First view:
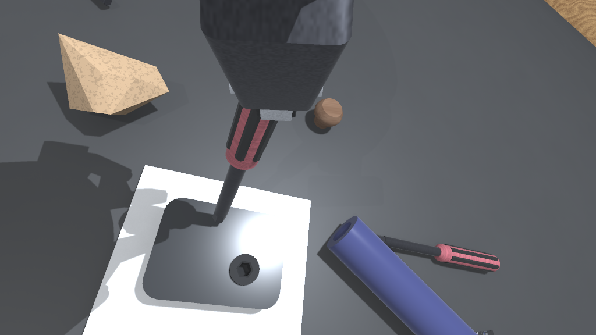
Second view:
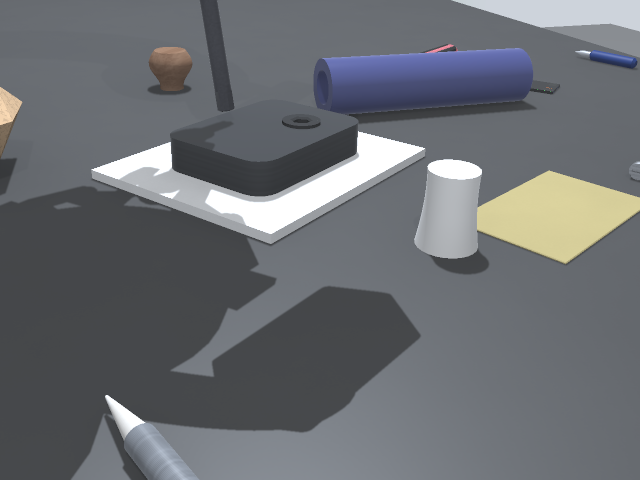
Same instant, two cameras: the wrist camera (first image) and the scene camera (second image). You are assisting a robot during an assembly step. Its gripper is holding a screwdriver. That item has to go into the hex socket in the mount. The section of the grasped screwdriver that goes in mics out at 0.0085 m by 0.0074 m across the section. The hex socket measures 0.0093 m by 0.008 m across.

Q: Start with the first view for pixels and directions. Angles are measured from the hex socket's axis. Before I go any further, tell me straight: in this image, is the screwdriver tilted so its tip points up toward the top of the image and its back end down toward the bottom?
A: No

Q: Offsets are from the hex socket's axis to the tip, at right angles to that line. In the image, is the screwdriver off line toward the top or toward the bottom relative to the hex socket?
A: Toward the top

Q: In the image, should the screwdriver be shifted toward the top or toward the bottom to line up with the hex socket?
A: Toward the bottom

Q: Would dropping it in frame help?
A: Yes

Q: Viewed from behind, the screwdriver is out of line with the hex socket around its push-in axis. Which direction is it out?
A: Counterclockwise

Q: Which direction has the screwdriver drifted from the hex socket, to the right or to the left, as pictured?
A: It has drifted to the left.

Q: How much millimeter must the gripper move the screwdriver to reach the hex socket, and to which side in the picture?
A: 20.8 mm to the right

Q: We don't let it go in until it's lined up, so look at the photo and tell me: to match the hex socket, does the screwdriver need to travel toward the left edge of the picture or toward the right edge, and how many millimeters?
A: Toward the right edge, 20.8 mm
